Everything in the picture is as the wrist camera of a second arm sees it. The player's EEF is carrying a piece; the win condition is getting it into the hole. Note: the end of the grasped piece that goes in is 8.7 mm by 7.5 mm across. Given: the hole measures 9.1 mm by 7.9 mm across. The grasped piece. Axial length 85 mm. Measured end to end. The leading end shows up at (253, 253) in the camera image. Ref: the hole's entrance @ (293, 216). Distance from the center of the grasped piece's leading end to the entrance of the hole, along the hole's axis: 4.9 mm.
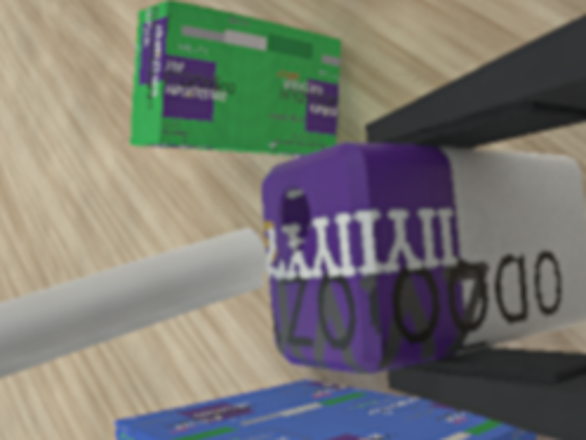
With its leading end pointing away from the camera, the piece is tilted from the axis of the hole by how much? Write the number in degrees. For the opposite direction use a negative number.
1
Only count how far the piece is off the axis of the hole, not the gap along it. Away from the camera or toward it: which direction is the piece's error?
Away from the camera.
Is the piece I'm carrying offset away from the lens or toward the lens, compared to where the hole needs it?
It's offset away from the lens.
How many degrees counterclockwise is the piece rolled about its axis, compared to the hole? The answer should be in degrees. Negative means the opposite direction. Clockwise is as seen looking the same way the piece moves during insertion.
-2
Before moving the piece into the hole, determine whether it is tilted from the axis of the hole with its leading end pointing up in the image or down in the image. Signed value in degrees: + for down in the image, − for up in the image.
-11
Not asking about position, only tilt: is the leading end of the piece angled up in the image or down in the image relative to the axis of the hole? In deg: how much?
11° up
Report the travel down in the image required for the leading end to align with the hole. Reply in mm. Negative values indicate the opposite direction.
-4.9
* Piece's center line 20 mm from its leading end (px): (126, 293)
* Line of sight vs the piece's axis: 61°
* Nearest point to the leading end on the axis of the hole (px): (264, 217)
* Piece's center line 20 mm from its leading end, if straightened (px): (120, 264)
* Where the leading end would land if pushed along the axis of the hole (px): (281, 250)
